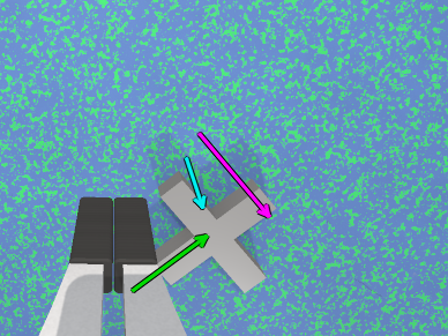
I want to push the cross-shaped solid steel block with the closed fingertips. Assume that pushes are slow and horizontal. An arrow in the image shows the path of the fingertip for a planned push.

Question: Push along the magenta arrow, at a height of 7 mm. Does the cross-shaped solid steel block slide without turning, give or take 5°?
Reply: No
